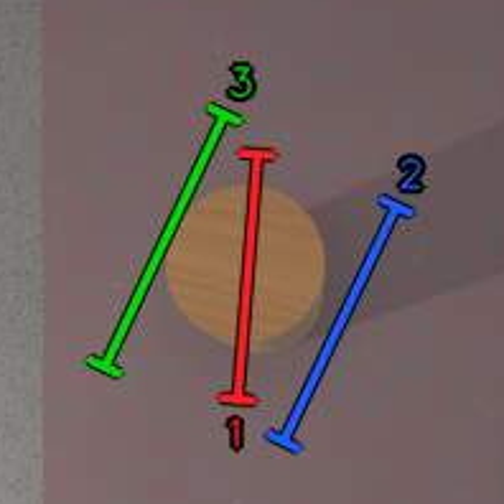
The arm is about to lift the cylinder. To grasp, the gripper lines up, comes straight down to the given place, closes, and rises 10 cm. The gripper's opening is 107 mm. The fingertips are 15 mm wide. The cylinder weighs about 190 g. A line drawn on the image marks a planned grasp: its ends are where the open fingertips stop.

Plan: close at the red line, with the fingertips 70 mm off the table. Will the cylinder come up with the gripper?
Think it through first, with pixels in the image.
Open fingertips: (237, 399) and (257, 154)
Way in: clear.
The fingers overlap it by 35 mm from their tips.
Width at the pads: 61 mm
Once gripped, the pads press on it head-on.
Weight: about 190 g
Center of mass: (255, 279), 2 mm horizontally from the middle of where it's gripped
The pads can hold that.
Answer: Yes.
